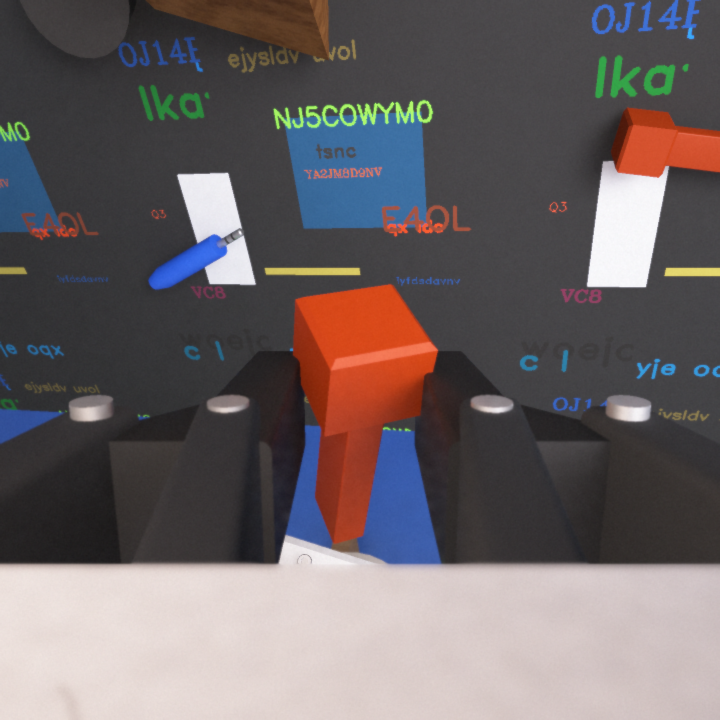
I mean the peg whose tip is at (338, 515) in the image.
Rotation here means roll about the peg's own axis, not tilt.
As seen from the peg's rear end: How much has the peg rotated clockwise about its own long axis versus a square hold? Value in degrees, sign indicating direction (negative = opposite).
-21
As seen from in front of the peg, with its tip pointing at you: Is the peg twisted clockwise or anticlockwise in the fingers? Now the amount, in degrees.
clockwise, 21°
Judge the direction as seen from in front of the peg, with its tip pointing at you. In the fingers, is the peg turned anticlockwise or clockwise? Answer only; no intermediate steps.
clockwise
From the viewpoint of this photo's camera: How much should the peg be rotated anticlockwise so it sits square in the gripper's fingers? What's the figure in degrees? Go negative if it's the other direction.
-21
